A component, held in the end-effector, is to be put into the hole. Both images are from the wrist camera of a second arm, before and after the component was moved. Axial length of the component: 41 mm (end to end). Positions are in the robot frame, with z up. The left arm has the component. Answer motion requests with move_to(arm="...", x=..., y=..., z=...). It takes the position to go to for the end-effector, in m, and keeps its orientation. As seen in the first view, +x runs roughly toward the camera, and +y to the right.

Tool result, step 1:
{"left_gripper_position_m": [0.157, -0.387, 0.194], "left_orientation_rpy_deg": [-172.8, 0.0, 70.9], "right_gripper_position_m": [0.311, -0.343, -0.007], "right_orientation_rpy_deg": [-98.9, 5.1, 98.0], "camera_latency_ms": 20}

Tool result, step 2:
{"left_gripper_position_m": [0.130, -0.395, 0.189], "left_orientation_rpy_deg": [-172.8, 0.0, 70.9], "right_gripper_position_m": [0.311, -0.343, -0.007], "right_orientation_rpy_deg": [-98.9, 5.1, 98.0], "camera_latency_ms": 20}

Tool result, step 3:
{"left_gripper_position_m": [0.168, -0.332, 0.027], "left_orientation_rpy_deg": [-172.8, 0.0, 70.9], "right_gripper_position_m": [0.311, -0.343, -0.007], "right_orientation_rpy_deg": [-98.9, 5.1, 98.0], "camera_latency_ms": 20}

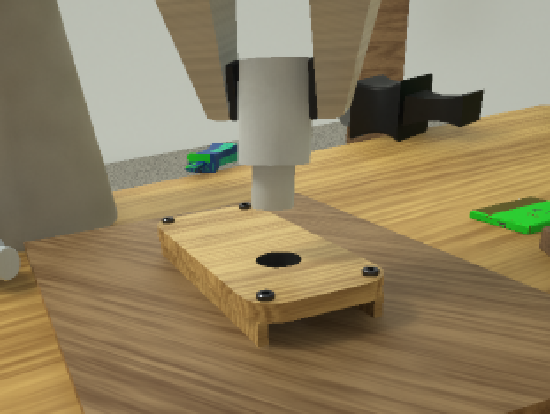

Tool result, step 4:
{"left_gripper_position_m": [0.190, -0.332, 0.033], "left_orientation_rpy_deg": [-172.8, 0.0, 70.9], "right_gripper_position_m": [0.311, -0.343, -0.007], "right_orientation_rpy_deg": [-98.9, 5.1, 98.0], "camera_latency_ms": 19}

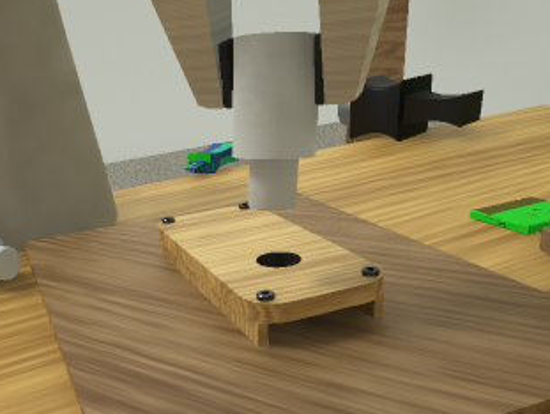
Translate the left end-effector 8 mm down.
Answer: move_to(arm="left", x=0.190, y=-0.332, z=0.025)
